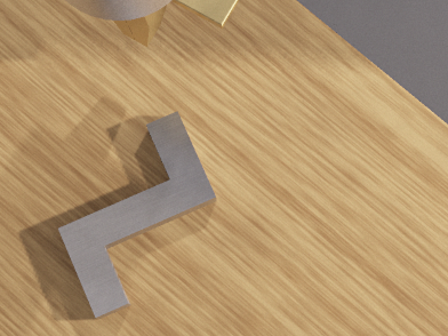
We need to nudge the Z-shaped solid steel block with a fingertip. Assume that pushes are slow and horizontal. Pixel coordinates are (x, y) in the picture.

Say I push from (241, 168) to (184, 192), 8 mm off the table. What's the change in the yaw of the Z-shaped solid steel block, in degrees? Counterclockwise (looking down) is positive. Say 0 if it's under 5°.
0
